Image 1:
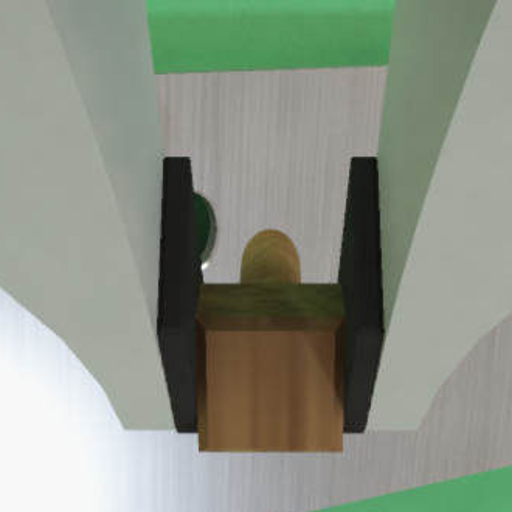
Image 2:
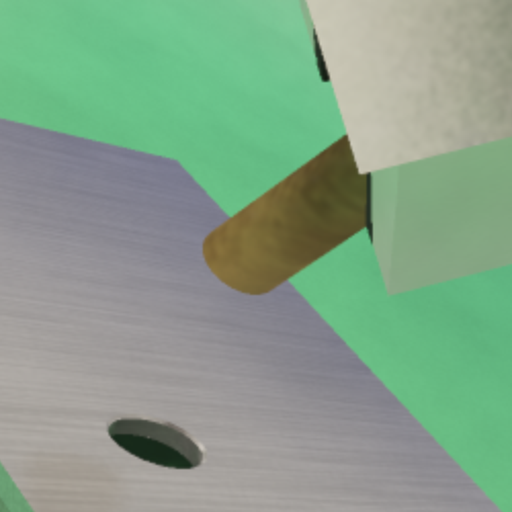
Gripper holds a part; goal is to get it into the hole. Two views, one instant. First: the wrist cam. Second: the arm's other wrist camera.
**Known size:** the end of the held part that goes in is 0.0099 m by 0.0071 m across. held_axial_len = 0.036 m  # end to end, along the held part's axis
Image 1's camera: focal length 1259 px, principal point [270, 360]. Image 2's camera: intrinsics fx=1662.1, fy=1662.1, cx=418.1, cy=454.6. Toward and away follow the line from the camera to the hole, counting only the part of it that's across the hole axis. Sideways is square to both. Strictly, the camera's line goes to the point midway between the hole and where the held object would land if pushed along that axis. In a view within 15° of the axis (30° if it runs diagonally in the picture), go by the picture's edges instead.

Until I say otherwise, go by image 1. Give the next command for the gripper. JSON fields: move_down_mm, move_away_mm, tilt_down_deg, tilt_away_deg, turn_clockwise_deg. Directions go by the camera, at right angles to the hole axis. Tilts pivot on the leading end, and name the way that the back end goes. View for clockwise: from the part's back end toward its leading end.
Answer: {"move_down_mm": 1.3, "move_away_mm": 0.8, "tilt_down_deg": -16, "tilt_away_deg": 25, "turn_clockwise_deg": 3}

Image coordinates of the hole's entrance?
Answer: [189, 233]

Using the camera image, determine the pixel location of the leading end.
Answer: [270, 268]

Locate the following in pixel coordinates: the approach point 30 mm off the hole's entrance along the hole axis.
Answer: [304, 300]

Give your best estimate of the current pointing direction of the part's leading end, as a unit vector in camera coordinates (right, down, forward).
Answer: [0.00, -0.38, 0.93]

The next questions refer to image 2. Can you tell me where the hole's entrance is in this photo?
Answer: [157, 441]

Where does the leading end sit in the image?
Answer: [241, 261]

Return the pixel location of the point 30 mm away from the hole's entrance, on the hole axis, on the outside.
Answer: [291, 192]

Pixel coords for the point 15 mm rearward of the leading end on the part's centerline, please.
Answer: [347, 187]

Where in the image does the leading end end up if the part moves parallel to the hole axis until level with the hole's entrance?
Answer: [146, 440]

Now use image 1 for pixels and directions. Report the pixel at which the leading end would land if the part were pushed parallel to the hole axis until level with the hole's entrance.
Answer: [189, 223]
